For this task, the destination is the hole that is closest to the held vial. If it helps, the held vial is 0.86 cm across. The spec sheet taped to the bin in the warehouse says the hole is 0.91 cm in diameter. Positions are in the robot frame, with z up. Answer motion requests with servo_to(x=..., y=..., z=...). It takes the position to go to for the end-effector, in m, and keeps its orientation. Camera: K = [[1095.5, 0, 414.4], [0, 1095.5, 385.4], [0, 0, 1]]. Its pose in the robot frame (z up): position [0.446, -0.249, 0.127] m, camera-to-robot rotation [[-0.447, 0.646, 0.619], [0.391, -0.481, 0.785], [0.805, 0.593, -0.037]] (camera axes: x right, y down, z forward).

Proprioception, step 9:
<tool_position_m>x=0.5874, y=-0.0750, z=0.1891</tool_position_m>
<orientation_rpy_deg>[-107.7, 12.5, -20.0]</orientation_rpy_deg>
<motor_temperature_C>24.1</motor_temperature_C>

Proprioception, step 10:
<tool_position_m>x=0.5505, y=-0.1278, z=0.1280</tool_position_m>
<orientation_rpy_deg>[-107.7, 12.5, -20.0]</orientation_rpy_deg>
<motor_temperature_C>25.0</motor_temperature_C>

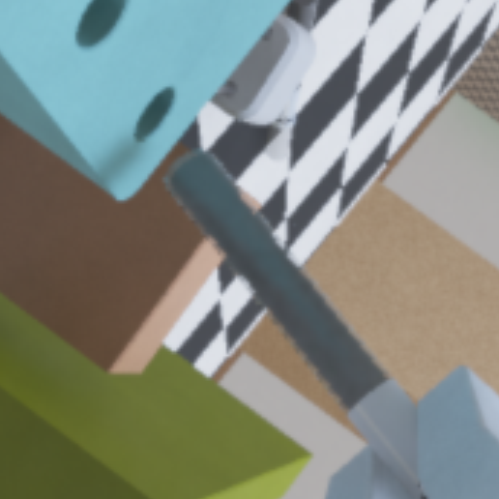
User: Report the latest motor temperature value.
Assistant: 25.0 C
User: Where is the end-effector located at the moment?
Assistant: x=0.5505, y=-0.1278, z=0.1280
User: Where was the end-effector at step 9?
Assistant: x=0.5874, y=-0.0750, z=0.1891
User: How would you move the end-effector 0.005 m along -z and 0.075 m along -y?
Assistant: servo_to(x=0.5505, y=-0.2028, z=0.1230)
